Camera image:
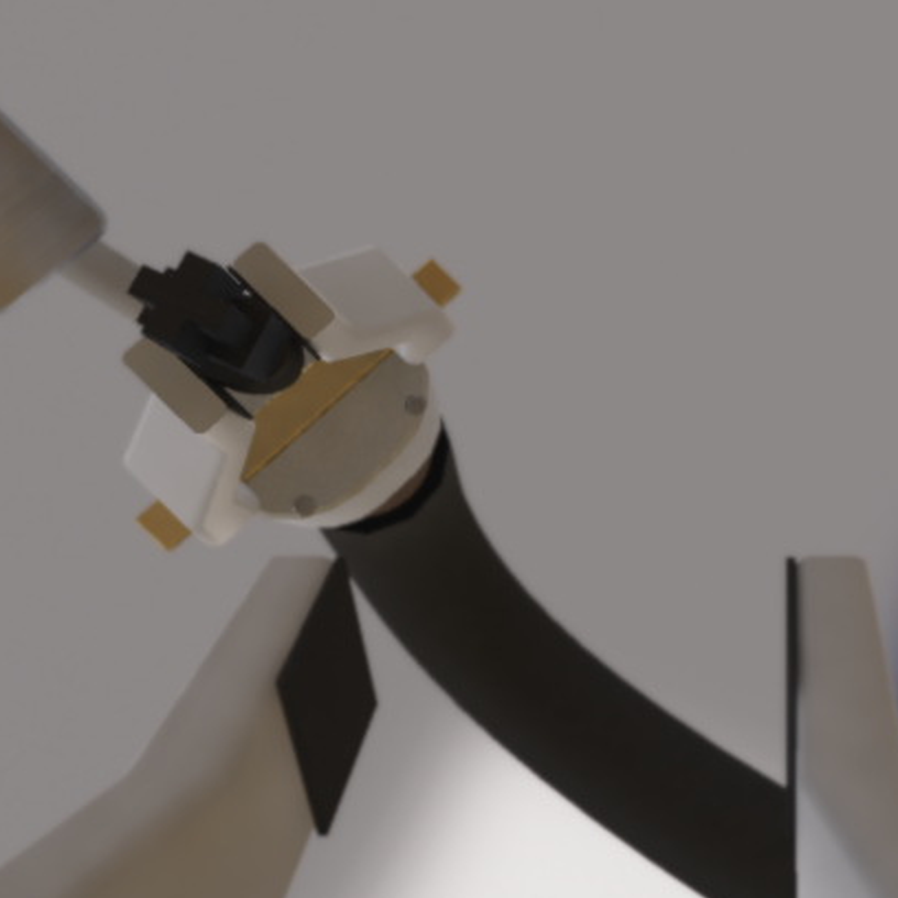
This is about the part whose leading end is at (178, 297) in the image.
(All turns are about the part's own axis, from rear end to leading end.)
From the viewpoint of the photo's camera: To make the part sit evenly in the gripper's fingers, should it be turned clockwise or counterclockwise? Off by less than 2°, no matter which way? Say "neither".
Clockwise
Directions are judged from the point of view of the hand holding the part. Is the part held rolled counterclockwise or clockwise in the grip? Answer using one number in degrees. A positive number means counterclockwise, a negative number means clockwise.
-20
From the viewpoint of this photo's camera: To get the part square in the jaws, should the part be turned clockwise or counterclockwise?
Clockwise
